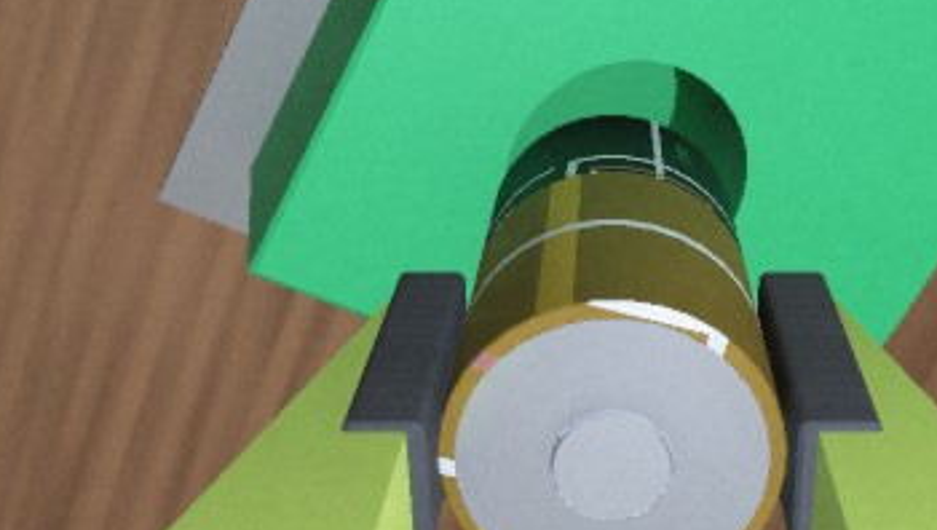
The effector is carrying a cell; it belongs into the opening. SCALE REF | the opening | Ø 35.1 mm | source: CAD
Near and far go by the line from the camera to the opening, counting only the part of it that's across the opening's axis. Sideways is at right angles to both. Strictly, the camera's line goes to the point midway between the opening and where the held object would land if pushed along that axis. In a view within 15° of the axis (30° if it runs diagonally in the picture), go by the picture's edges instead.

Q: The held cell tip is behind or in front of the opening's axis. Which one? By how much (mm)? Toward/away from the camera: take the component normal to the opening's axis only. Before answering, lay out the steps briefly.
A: Tip at (612, 231), opening at (628, 182)
Gap along the axis ≈ 6.0 mm
Pushed straight in, it lands at (602, 213)
Its miss has a component of 13.6 px away from the viewer
Scale that way ≈ 6.39 px/mm
Offset = 13.6 / 6.39 = 2.1 mm
So: behind, 2.1 mm

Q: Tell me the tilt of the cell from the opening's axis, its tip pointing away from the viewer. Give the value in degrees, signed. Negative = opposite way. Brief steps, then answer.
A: Tip at (612, 231)
50 mm back along its center line: (612, 406)
If it were straight, that would be at (721, 426)
The difference has a component of 65.1 px toward the viewer
At about 7.91 px/mm, that's 65.1 / 7.91 = 8.2 mm
Its tail end leans asin(8.2 / 50) = 9° that way, so its tip points away from the viewer
So: 9

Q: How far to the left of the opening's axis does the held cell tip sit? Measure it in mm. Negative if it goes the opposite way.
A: 5.3

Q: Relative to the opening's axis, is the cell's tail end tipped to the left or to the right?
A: left

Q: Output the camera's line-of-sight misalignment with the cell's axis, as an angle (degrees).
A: 21 degrees

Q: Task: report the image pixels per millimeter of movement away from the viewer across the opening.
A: 6.4

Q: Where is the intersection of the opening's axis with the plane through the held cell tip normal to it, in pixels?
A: (638, 198)
